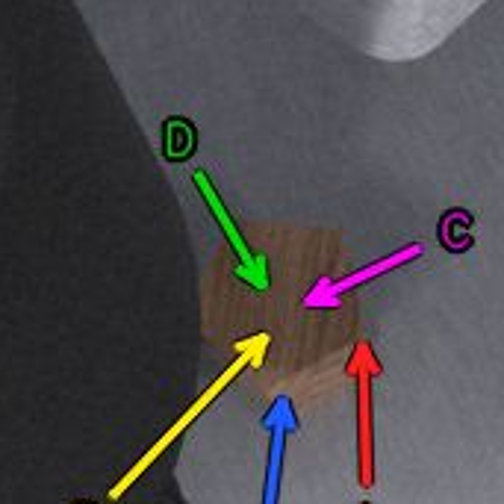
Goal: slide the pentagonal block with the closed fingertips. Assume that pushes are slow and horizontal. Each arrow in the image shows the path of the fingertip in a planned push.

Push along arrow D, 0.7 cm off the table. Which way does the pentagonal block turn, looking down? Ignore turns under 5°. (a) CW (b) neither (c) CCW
b
